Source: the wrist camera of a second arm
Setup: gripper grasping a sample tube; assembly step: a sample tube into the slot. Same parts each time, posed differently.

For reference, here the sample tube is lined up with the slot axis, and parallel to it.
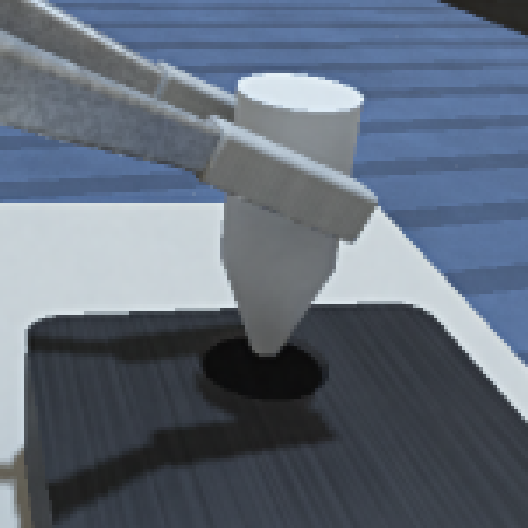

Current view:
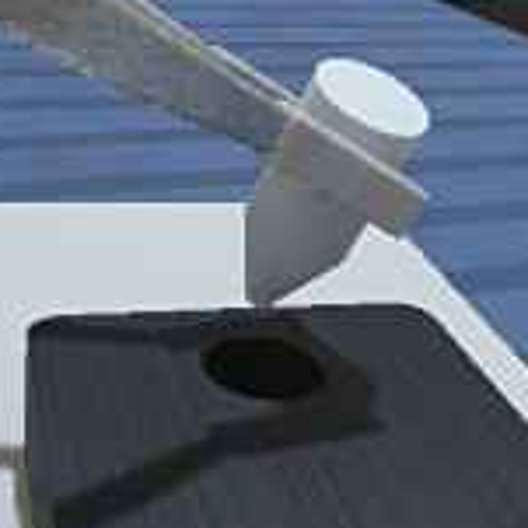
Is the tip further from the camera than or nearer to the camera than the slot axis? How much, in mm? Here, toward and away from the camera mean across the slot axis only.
Further, 14.1 mm

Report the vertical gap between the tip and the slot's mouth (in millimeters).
7.3 mm

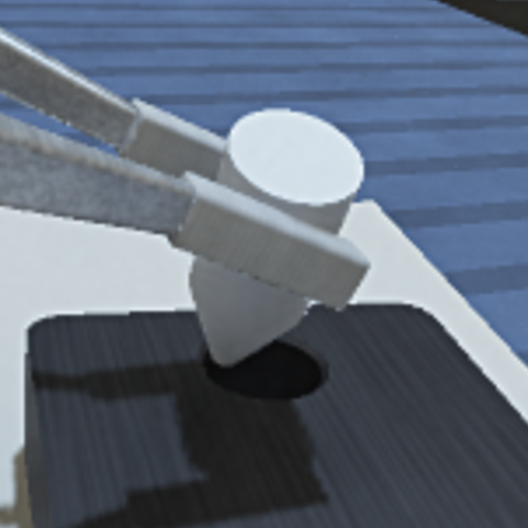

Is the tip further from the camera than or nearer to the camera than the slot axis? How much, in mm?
Nearer, 3.3 mm

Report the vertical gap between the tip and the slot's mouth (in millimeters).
2.7 mm
